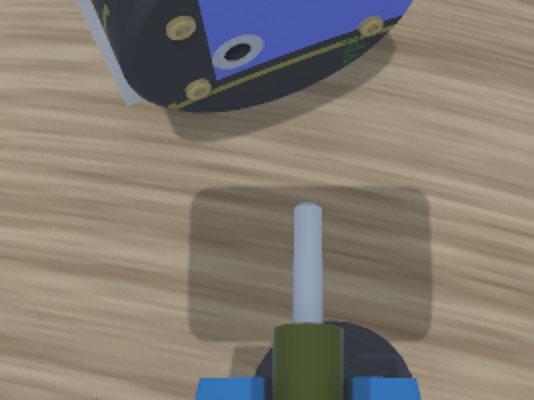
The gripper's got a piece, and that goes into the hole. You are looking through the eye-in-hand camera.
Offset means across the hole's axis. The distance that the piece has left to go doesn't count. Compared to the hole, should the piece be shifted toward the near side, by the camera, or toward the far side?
Toward the far side, 2 mm.

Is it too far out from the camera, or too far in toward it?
Too far in toward the camera, 2 mm.

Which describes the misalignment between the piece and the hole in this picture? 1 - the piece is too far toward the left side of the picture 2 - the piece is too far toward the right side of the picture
1

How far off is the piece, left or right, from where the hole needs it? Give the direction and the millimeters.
1 mm left

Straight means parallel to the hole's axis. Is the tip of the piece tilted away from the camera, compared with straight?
Yes

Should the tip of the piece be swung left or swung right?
It should be swung left.

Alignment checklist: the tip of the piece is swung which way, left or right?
right
